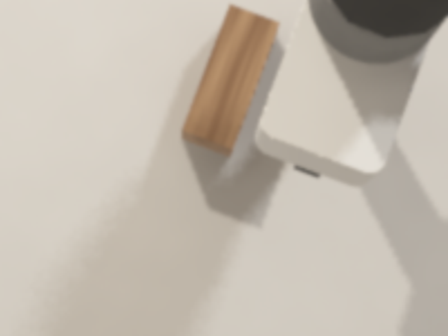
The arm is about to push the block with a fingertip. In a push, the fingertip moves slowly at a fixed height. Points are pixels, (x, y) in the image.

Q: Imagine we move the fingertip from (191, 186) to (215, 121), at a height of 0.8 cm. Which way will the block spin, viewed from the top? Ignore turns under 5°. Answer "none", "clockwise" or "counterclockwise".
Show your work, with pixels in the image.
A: In the image, it goes mostly up.
The center of mass is at (230, 81).
The push's line passes through the center of mass.
Pushing up, through the center of mass, slides it with almost no turn.
Answer: none
